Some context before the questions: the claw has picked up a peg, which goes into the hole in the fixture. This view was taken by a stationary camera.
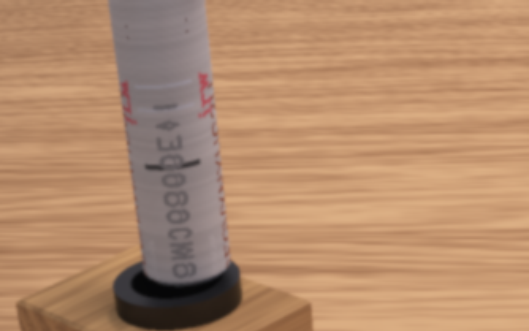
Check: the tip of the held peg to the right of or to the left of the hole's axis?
Right
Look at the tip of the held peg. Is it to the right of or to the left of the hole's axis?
Right
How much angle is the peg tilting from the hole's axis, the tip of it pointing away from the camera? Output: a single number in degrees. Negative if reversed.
0
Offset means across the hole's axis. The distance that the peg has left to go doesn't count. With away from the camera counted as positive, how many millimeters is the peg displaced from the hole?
3.3 mm
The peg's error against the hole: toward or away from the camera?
Away
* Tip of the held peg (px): x=187, y=269
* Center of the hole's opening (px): x=176, y=278
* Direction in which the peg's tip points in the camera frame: [0.12, 0.84, 0.52]
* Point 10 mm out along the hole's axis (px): x=173, y=252
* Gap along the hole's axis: 1.6 mm
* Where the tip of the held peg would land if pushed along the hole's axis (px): x=188, y=273
